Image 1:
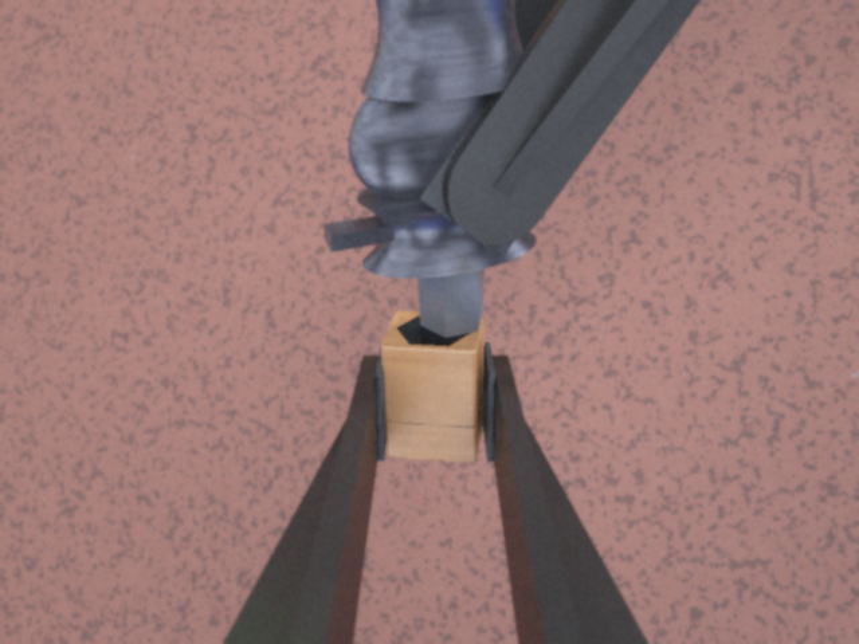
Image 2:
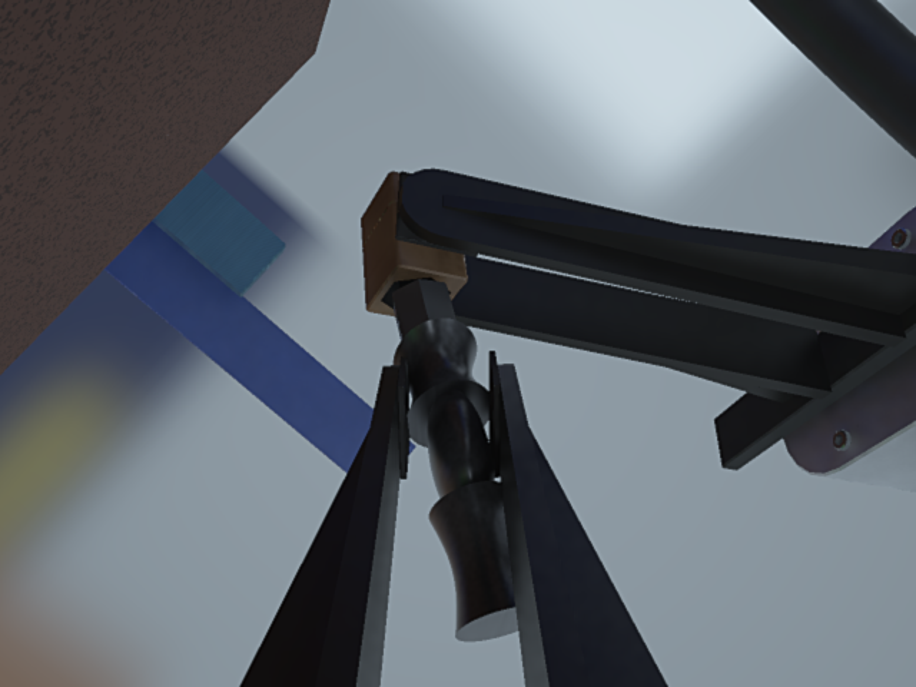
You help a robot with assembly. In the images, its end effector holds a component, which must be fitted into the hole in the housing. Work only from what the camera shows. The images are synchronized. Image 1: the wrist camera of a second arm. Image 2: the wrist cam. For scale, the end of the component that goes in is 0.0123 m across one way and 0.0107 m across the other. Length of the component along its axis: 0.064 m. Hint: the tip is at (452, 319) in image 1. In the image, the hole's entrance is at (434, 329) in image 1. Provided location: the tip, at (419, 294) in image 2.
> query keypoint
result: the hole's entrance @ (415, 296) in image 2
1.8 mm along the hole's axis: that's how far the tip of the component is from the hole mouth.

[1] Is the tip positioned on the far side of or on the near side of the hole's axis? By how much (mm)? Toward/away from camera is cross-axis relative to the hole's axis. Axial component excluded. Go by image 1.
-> far side, 0.4 mm

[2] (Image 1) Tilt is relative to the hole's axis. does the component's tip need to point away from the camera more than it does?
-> no

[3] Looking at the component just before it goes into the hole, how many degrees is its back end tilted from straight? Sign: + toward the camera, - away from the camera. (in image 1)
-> +8°

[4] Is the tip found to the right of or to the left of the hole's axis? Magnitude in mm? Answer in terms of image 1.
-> right, 3.3 mm

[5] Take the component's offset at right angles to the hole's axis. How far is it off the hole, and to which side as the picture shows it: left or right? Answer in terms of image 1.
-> 3.3 mm to the right
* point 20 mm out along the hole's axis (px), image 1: (432, 226)
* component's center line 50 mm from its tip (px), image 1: (448, 39)
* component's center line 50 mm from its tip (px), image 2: (480, 542)
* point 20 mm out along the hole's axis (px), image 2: (424, 385)
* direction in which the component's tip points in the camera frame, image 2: [-0.23, -0.87, 0.43]
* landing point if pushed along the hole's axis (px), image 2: (418, 287)
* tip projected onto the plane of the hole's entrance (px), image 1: (452, 328)

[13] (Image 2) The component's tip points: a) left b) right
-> a

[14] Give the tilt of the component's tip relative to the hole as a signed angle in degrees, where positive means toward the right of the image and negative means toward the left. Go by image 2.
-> -7°
